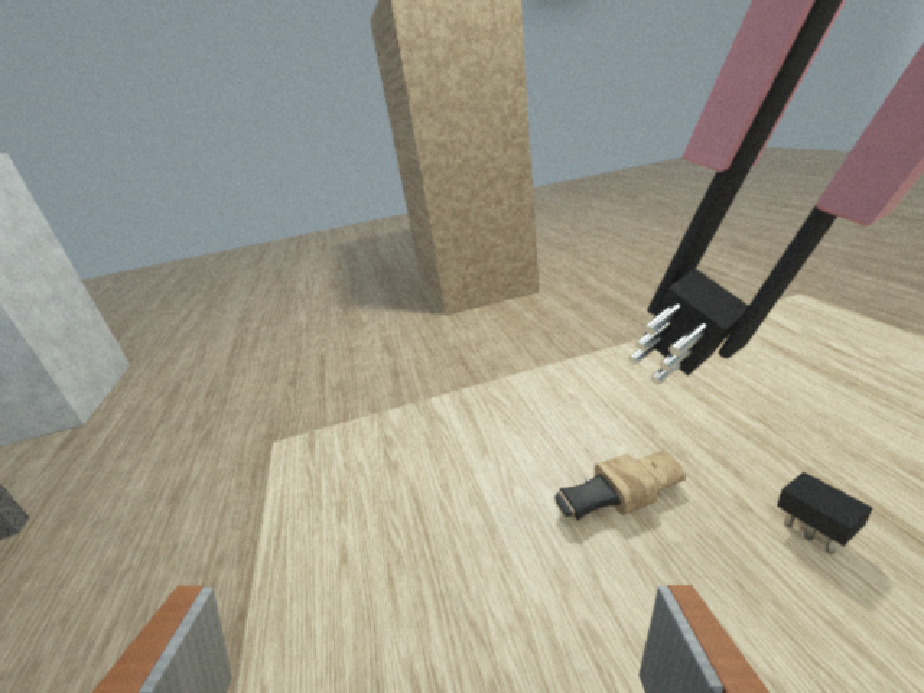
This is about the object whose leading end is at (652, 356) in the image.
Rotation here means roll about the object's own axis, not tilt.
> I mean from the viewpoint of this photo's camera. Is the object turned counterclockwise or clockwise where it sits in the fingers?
clockwise
